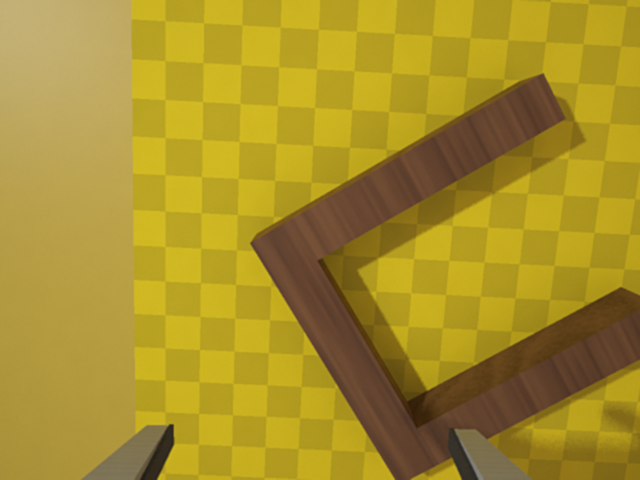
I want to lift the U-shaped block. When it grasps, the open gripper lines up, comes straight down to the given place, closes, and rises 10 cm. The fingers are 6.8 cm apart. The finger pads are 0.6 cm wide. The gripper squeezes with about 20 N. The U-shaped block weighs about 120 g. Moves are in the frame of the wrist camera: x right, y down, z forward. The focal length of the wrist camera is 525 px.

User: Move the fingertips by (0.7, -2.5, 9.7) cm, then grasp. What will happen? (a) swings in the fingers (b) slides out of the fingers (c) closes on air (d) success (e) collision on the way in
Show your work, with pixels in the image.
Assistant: Open fingertips: (253, 292) and (410, 295)
Their height above the table: 2.9 cm
Way in: clear.
Between the pads: nothing. They close 0.3 cm short of it.
Answer: c
